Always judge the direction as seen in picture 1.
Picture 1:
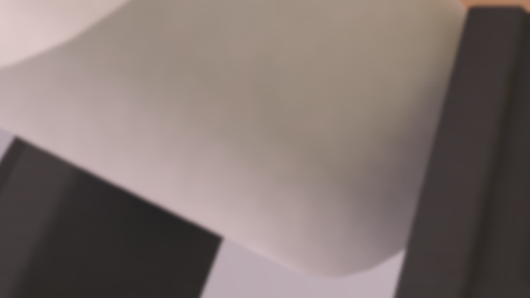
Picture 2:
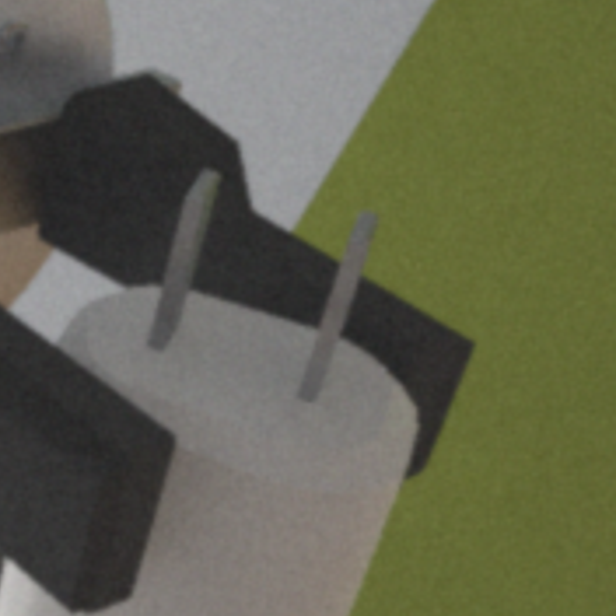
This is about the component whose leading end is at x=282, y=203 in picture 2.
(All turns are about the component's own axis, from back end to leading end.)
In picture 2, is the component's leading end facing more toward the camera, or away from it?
toward
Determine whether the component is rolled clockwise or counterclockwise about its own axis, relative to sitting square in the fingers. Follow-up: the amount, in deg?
clockwise, 29.2°
